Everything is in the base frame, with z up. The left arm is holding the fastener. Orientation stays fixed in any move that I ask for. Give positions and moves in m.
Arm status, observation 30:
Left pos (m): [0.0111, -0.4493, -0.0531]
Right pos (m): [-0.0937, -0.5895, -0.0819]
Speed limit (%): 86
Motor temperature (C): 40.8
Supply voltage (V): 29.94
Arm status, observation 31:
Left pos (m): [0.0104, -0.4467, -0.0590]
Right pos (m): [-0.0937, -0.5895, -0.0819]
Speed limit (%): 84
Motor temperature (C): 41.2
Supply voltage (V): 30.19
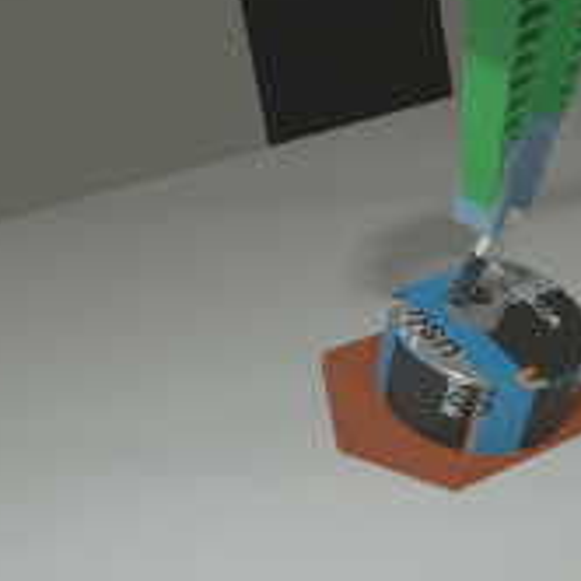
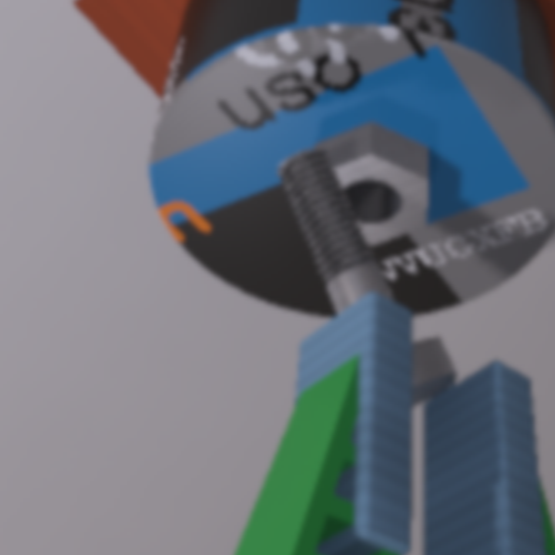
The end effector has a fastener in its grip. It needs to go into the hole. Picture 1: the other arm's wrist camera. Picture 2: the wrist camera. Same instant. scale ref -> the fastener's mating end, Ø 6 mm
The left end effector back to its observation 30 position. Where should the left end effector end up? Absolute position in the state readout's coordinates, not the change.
[0.0111, -0.4493, -0.0531]
